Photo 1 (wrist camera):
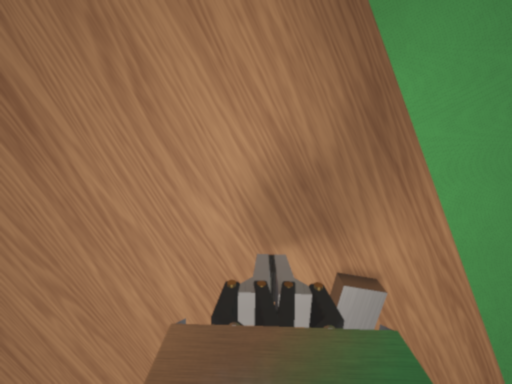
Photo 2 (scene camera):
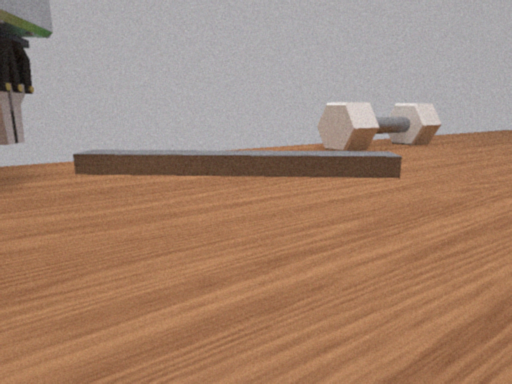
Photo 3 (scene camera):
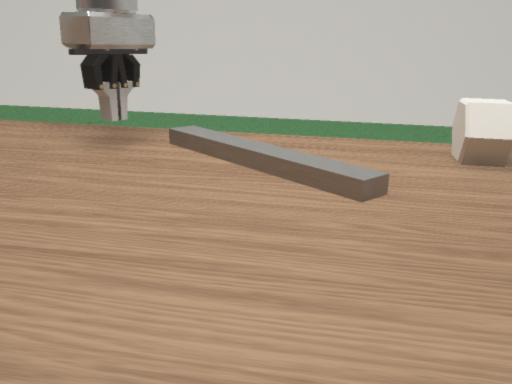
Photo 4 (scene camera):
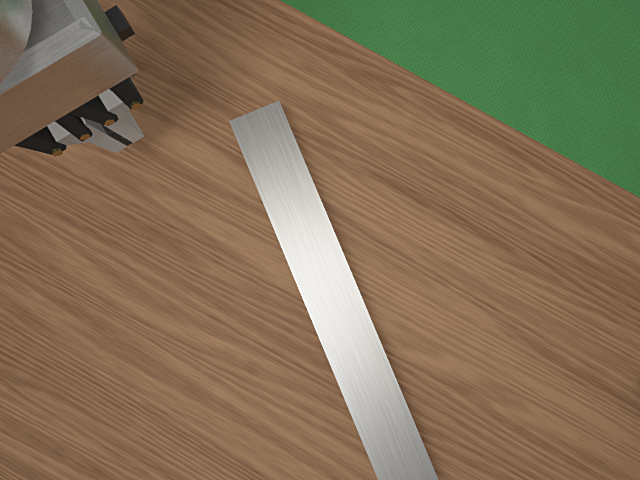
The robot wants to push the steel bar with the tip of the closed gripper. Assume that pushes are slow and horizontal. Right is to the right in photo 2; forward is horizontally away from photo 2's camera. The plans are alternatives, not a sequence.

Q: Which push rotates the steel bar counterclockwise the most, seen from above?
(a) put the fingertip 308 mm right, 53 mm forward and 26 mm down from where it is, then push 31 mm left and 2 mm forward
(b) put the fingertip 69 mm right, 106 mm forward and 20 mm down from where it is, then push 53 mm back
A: (b)

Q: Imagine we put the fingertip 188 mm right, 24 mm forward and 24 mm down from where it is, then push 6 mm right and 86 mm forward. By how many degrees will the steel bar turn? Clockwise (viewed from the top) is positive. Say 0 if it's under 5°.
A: -32
